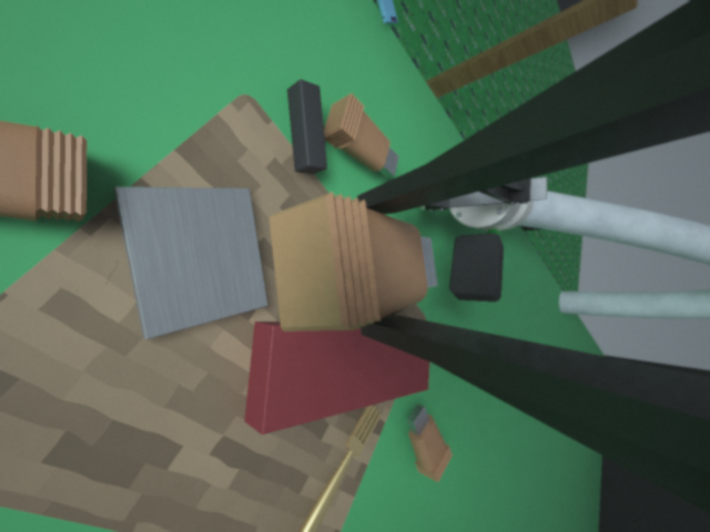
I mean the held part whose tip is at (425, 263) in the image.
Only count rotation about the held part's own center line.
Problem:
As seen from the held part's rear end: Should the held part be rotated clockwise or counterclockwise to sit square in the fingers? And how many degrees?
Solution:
clockwise, 7 degrees
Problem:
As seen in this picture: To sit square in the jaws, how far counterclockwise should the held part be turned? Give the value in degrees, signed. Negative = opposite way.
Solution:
-7
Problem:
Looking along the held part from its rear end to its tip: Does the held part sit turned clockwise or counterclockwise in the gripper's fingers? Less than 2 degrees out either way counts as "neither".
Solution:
counterclockwise
